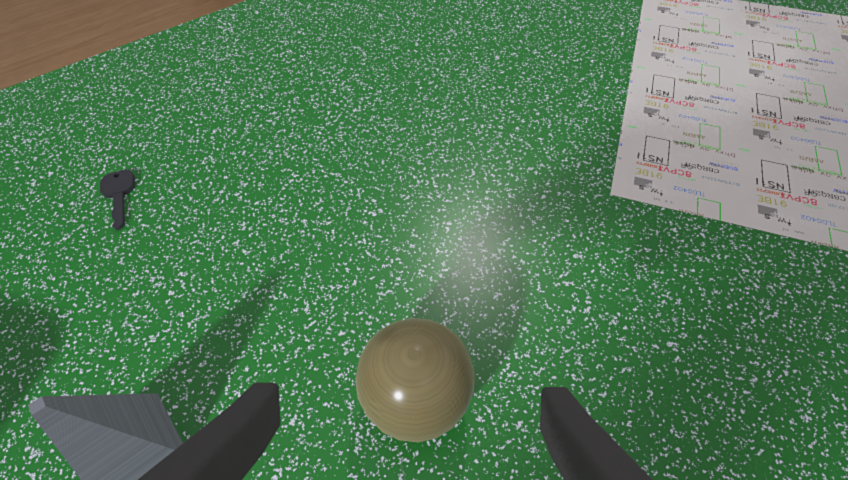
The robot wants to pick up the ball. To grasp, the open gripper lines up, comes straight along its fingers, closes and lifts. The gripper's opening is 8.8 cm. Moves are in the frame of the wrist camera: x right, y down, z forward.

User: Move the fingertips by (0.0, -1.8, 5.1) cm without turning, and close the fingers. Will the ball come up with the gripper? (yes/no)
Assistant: no

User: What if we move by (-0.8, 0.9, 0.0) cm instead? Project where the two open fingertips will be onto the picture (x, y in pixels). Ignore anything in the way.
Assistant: (255, 431) and (515, 435)

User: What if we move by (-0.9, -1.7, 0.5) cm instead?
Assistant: (258, 351) and (510, 354)

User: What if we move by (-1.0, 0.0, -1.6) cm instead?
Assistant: (229, 424) and (519, 429)

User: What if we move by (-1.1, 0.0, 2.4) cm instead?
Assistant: (270, 384) and (496, 387)

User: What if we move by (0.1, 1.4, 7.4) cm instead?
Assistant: (326, 382) and (505, 384)

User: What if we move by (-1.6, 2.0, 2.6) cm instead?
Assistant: (258, 433) and (483, 437)

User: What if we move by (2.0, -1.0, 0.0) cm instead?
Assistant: (337, 375) and (599, 379)

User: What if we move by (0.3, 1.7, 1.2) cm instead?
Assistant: (298, 442) and (541, 446)
